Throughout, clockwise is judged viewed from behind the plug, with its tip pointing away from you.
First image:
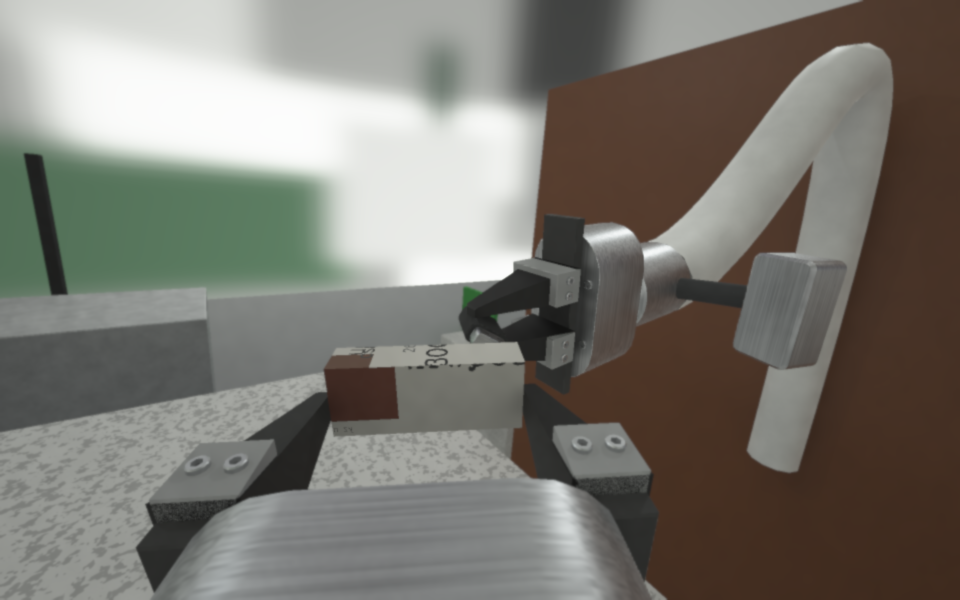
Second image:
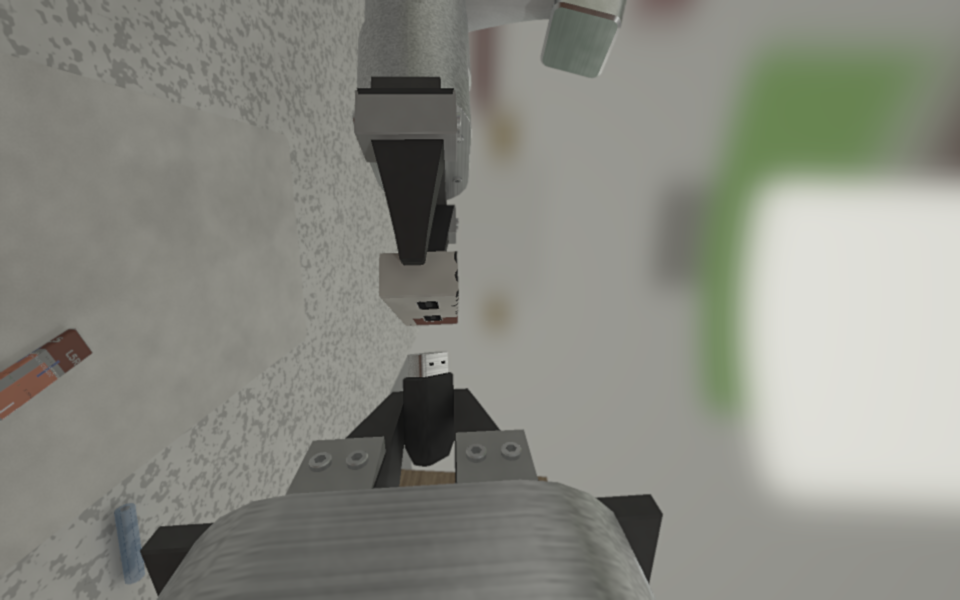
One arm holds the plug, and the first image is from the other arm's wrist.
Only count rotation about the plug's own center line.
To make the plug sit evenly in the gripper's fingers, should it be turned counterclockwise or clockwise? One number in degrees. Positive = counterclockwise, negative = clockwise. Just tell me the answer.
-32
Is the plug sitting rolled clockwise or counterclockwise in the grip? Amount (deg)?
counterclockwise, 32°
